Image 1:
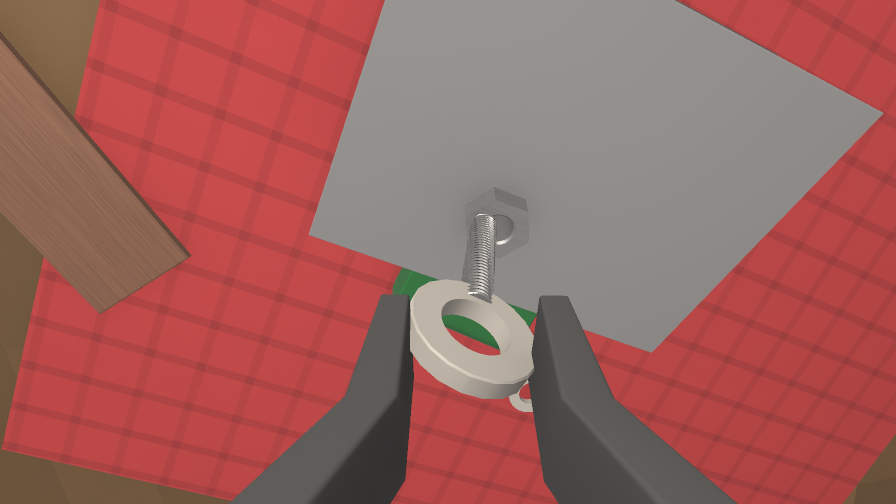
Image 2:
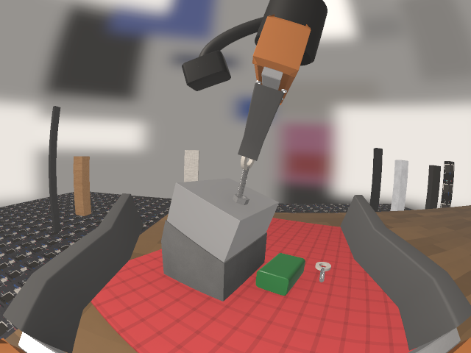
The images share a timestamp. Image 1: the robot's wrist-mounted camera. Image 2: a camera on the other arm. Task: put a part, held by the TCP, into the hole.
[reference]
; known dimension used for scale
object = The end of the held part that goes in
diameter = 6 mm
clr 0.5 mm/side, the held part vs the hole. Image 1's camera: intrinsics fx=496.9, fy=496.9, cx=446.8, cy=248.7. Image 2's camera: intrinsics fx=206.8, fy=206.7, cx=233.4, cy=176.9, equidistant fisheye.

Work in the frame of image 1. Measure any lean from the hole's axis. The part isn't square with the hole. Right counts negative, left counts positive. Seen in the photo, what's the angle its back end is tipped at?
5°

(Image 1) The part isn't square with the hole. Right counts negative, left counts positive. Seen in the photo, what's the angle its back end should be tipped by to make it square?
-5°

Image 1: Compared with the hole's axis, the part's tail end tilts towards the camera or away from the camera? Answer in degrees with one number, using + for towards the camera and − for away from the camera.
+6

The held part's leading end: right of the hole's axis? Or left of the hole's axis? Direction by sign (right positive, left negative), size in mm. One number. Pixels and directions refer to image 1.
-3

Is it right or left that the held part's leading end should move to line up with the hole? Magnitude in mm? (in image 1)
Right, 3 mm

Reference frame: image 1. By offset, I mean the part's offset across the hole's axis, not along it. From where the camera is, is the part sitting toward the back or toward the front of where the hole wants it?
front

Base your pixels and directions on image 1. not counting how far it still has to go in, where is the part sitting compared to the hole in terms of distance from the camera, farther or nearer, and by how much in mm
nearer, 3 mm
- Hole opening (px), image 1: x=497, y=230
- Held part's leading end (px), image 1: x=483, y=225
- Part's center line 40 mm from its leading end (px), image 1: x=470, y=344
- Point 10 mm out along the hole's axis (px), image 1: x=501, y=256
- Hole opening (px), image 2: x=241, y=196
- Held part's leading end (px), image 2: x=239, y=195
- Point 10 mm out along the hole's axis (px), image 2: x=245, y=187
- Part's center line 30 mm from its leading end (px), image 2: x=246, y=166
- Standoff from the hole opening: 2 mm
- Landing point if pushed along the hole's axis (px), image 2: x=239, y=196
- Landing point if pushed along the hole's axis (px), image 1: x=483, y=220
